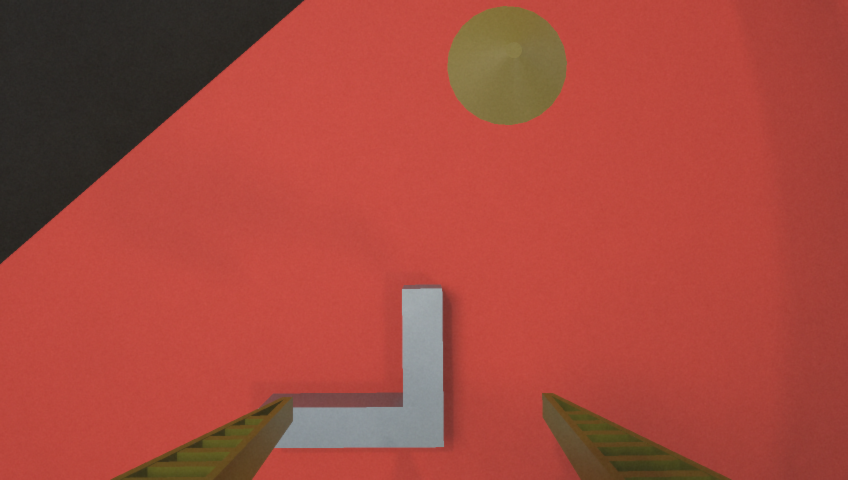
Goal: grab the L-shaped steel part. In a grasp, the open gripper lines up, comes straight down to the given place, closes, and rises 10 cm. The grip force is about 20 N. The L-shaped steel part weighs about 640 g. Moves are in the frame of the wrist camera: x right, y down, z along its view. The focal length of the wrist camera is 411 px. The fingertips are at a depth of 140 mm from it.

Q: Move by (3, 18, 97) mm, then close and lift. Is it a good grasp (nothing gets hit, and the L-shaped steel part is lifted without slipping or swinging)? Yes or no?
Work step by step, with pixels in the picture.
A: Open fingertips: (351, 371) and (498, 369)
Their height above the table: 12 mm
Way in: clear.
The fingers overlap it by 10 mm from their tips.
Width at the pads: 21 mm
Once gripped, the pads press on it head-on.
Weight: about 640 g
Center of mass: (381, 389), 27 mm horizontally from the middle of where it's gripped
The pads can hold that.
Answer: Yes

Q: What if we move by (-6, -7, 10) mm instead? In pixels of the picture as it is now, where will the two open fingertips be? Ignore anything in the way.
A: (283, 379) and (516, 376)

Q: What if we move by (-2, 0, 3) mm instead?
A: (291, 405) and (535, 401)

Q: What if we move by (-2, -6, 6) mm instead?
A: (292, 385) and (531, 381)

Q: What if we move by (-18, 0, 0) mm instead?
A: (240, 408) and (489, 405)
